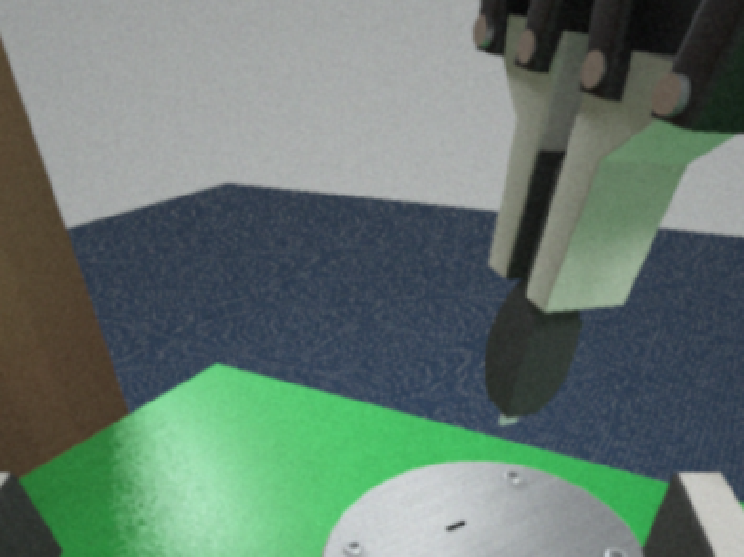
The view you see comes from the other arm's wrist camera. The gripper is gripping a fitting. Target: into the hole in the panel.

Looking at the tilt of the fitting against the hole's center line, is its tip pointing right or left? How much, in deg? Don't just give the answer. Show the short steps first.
Tip at (507, 423)
20 mm back along its center line: (530, 347)
If it were straight, that would be at (513, 343)
The difference has a component of 17.0 px right
At about 4.81 px/mm, that's 17.0 / 4.81 = 3.5 mm
Its rear end leans asin(3.5 / 20) = 10° that way, so its tip points left
So: left, 10 deg
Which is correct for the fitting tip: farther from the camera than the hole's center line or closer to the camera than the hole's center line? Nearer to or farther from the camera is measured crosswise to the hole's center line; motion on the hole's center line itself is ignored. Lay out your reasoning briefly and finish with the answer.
Tip at (507, 423), hole at (456, 526)
Gap along the axis ≈ 29.3 mm
Pushed straight in, it lands at (500, 519)
Its miss has a component of 9.4 px farther from the camera
Scale that way ≈ 2.6 px/mm
Offset = 9.4 / 2.6 = 3.6 mm
So: farther
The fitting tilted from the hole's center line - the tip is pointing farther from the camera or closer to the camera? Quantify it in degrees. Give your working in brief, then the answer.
Tip at (507, 423)
20 mm back along its center line: (530, 347)
If it were straight, that would be at (513, 343)
The difference has a component of 2.4 px closer to the camera
At about 2.05 px/mm, that's 2.4 / 2.05 = 1.2 mm
Its rear end leans asin(1.2 / 20) = 3° that way, so its tip points farther from the camera
So: farther, 3 deg
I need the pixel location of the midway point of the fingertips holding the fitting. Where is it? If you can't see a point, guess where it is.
(554, 284)
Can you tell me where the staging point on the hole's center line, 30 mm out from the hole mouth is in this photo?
(458, 426)
